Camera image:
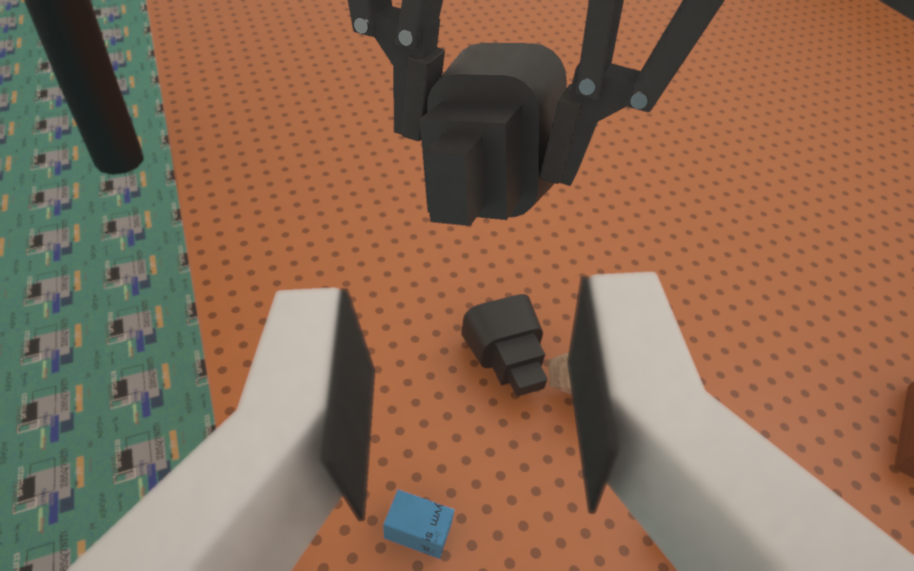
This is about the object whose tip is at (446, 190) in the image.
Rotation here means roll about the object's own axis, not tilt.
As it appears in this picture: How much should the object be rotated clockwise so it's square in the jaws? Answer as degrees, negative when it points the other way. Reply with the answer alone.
13

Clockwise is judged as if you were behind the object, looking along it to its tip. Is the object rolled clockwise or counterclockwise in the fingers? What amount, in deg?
Clockwise, 13°
